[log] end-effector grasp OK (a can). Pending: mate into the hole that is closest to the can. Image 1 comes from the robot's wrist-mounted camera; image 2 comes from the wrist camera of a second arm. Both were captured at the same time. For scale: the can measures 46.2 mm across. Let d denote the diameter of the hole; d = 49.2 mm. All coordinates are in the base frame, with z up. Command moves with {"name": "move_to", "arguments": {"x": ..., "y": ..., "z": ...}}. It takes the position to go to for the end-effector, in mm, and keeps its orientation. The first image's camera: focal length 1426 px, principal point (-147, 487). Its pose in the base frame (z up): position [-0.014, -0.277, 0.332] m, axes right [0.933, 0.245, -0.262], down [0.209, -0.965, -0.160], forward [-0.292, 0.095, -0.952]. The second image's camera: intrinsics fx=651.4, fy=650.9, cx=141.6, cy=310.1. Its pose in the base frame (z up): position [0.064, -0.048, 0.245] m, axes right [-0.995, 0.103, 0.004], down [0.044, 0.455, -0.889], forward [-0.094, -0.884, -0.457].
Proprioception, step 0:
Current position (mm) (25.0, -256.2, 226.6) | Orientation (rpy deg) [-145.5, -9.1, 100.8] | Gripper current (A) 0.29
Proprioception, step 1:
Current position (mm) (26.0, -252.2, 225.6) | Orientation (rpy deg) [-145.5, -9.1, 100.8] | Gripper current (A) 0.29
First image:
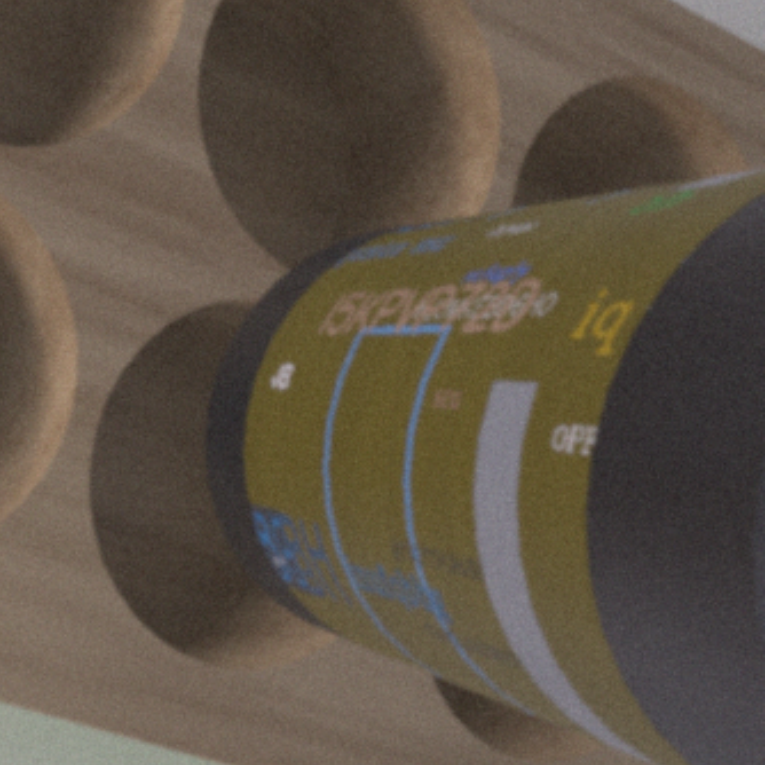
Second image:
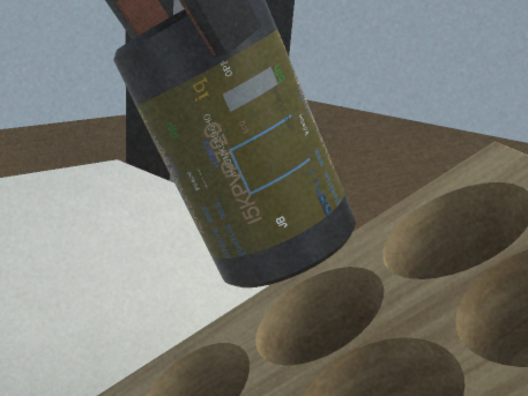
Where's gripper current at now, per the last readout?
0.29 A
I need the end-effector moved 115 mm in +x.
{"name": "move_to", "arguments": {"x": 141.0, "y": -252.2, "z": 225.6}}
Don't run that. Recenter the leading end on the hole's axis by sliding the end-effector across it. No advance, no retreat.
{"name": "move_to", "arguments": {"x": 28.6, "y": -257.1, "z": 223.6}}
